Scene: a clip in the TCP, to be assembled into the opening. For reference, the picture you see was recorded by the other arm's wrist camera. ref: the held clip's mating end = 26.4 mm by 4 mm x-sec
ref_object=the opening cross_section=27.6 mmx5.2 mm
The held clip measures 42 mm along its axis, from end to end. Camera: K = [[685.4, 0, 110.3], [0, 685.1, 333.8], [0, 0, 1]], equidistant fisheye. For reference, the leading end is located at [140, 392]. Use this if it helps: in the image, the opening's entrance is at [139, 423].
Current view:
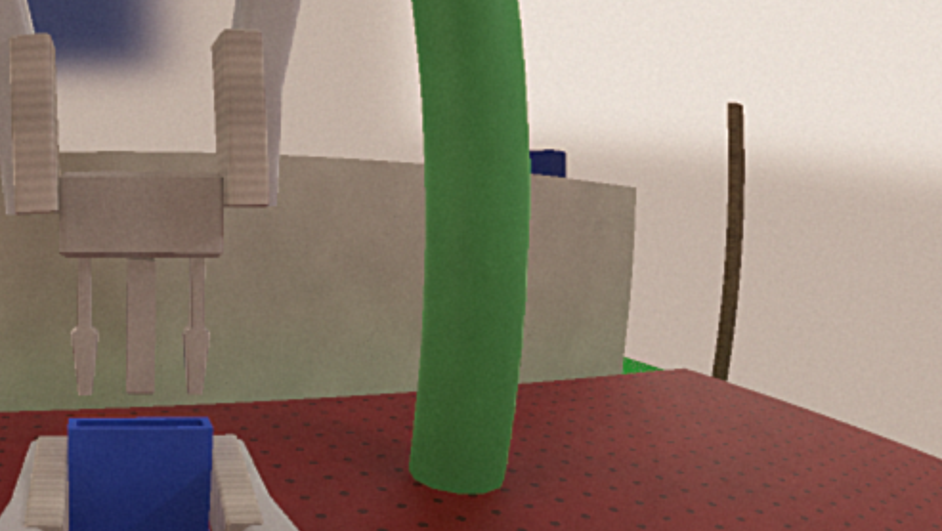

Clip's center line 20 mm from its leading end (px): [140, 288]
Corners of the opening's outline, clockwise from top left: [76, 420], [201, 419], [204, 426], [75, 426]
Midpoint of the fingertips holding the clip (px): [141, 209]
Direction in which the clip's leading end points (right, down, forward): [0.00, 0.99, 0.16]
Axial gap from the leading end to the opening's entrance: 10.5 mm
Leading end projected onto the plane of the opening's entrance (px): [139, 444]

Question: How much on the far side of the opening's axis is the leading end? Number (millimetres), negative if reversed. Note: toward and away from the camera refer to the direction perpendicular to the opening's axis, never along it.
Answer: -14.7

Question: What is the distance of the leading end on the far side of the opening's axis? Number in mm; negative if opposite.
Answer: -14.7

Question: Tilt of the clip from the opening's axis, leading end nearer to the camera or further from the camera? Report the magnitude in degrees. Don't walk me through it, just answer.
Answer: 0°

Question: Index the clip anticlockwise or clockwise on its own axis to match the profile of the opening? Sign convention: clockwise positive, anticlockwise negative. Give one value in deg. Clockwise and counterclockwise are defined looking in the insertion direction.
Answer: 0
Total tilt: 0°
